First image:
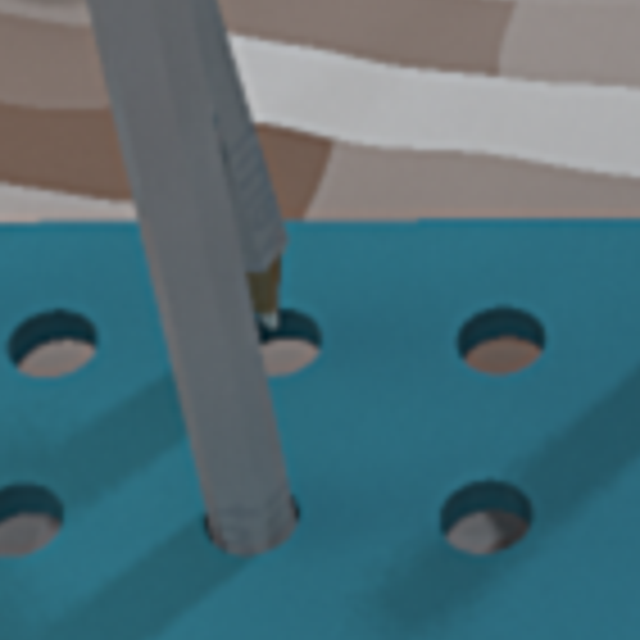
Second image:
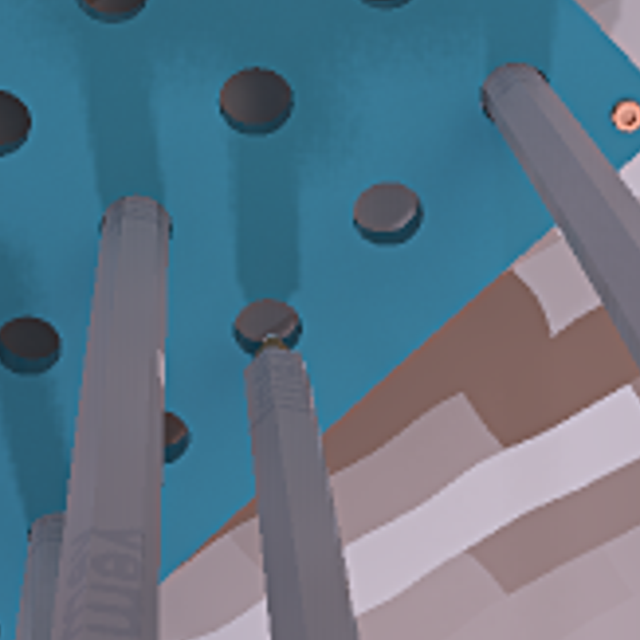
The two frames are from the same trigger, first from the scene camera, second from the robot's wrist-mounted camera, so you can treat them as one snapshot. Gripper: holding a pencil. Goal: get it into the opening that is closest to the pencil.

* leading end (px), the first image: [272, 326]
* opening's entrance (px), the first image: [277, 341]
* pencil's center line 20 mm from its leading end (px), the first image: [232, 200]
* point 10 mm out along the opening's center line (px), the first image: [264, 277]
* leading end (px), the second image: [270, 336]
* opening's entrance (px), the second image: [267, 329]
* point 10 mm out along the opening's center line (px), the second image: [271, 362]
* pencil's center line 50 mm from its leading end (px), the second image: [298, 518]
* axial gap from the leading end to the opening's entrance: 2.2 mm
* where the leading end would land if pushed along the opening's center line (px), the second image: [269, 329]
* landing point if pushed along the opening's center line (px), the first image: [275, 340]

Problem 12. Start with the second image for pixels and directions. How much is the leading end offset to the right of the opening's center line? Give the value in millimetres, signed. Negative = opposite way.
+0.3

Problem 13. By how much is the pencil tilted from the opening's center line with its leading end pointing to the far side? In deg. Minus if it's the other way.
+4

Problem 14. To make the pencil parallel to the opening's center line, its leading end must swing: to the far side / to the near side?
near side

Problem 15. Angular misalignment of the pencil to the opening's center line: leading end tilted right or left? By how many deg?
left, 1°
